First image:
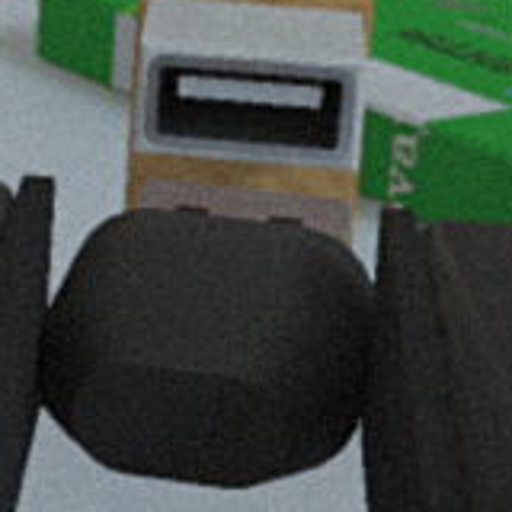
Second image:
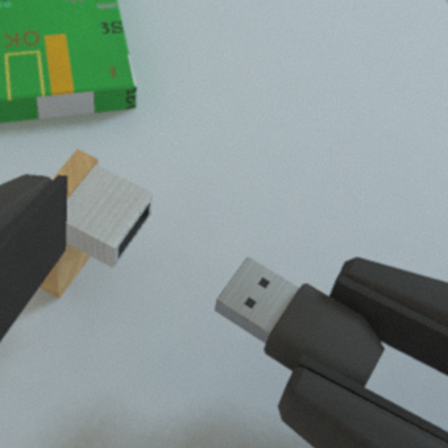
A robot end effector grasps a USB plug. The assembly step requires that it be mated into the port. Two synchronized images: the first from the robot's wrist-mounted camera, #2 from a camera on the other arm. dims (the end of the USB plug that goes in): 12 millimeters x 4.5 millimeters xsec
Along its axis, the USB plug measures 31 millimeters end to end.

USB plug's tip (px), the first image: (245, 223)
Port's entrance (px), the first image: (248, 107)
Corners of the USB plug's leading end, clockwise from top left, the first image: (146, 175), (351, 199), (344, 272), (141, 247)
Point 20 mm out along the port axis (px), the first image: (245, 197)
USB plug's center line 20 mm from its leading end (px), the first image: (206, 345)
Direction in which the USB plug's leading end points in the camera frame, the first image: [0.23, -0.18, 0.96]
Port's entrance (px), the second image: (134, 230)
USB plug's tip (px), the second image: (230, 282)
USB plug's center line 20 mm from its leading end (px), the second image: (321, 339)
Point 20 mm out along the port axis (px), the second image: (220, 275)
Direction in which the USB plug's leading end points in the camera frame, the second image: [-0.82, -0.45, 0.35]
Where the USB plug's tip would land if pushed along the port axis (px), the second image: (134, 232)
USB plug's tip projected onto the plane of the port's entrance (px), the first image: (248, 120)

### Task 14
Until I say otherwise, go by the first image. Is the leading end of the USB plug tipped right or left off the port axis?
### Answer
Right

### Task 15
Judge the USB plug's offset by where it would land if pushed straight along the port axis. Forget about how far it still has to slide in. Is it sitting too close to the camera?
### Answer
No

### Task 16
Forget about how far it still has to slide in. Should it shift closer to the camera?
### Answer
Yes

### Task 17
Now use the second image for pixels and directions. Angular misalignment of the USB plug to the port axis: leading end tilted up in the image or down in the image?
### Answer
Up
